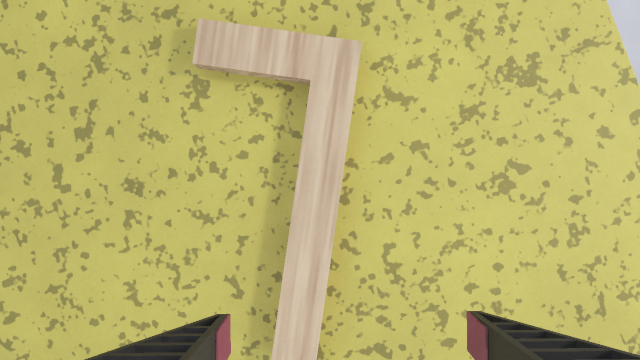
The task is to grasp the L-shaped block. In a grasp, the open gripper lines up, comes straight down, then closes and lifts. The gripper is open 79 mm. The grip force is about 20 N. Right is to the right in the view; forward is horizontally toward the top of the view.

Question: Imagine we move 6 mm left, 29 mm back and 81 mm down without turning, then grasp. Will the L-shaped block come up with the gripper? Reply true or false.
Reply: true

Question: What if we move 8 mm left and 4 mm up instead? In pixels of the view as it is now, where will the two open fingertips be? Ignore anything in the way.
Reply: (203, 336) and (445, 334)

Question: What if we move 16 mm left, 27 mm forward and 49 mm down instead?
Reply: (216, 235) and (397, 233)

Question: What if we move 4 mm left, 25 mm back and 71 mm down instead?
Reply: (249, 337) and (413, 335)

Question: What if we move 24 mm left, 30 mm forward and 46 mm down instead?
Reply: (196, 228) and (379, 225)

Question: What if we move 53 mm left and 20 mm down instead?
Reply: (99, 315) and (308, 313)

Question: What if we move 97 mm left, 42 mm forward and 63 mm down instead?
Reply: (49, 199) and (218, 197)

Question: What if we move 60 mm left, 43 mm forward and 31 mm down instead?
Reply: (95, 199) and (292, 196)
